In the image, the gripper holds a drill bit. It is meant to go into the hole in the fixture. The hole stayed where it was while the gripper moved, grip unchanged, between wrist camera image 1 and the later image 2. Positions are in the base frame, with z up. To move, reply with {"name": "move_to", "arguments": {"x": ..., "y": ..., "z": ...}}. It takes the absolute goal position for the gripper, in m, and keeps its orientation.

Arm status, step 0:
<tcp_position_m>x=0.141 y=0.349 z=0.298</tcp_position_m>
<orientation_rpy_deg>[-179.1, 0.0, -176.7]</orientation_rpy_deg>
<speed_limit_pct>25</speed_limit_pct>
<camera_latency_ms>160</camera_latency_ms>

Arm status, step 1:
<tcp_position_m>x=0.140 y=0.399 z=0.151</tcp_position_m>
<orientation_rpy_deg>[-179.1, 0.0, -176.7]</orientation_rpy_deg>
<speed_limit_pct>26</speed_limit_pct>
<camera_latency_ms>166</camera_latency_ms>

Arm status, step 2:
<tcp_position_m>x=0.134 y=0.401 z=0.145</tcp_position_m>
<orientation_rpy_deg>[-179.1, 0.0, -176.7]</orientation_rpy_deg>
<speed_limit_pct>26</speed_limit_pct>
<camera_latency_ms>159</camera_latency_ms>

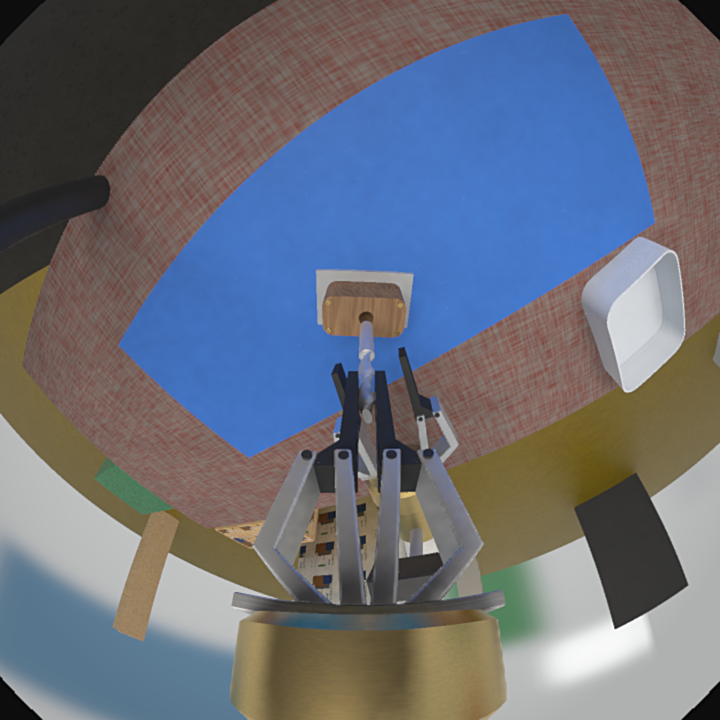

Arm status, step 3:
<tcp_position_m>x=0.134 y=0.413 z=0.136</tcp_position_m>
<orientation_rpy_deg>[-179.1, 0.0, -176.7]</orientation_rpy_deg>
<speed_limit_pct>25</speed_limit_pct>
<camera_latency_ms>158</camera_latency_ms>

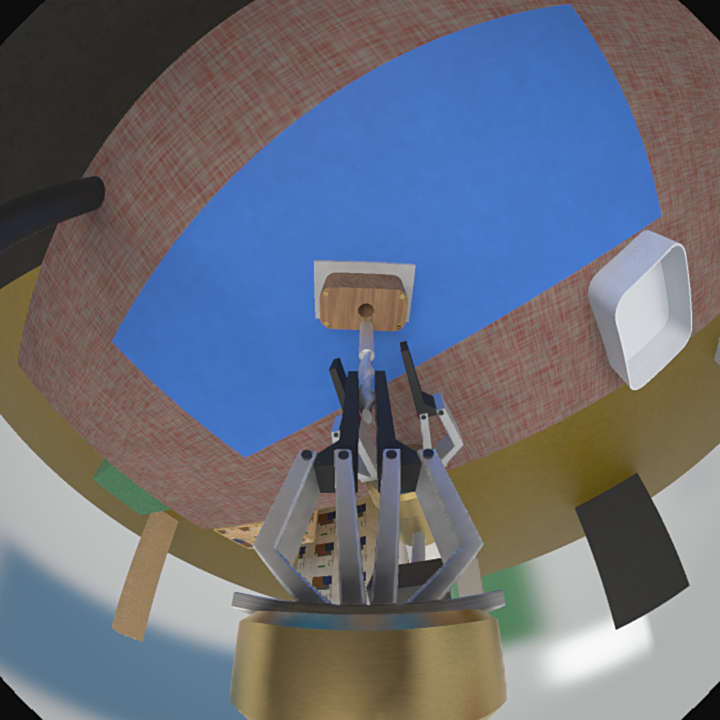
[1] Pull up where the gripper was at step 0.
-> x=0.141 y=0.349 z=0.298

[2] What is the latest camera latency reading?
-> 158 ms

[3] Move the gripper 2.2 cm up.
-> {"name": "move_to", "arguments": {"x": 0.134, "y": 0.413, "z": 0.158}}
